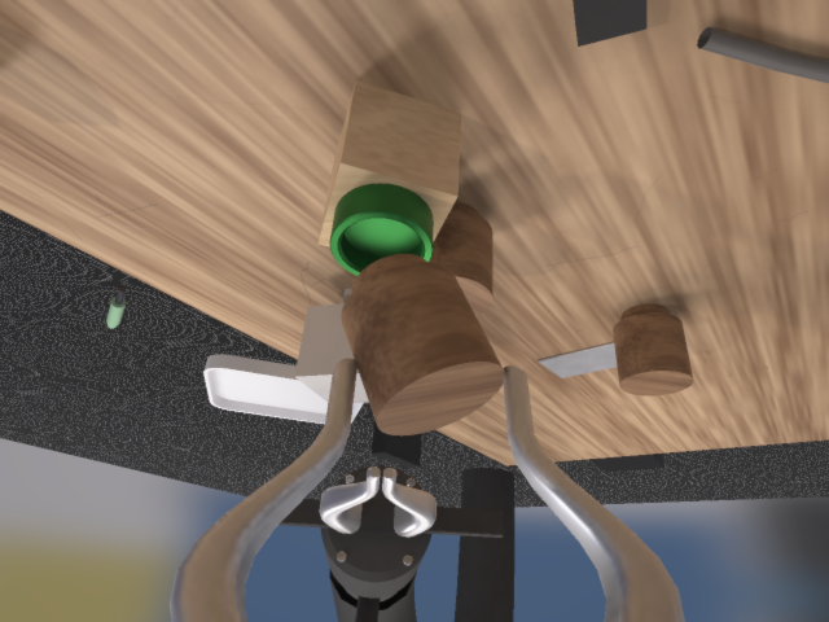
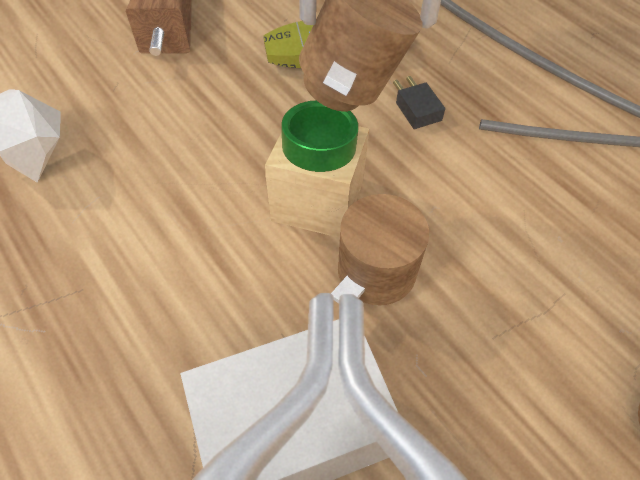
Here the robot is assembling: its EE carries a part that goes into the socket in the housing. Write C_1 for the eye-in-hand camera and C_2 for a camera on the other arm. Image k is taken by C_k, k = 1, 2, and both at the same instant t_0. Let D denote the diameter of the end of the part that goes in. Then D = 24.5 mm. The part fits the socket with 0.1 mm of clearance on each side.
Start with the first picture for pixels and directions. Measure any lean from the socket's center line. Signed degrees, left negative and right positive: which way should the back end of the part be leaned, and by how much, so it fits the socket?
-22°
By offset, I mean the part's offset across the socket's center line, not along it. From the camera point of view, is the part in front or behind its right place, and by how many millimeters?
In front, 3 mm
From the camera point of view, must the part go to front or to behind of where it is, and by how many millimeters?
To behind, 3 mm
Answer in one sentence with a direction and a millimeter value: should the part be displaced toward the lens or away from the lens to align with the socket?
It should be displaced 3 mm away from the lens.
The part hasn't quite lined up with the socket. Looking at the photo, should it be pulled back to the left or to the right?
It should be pulled back to the left.
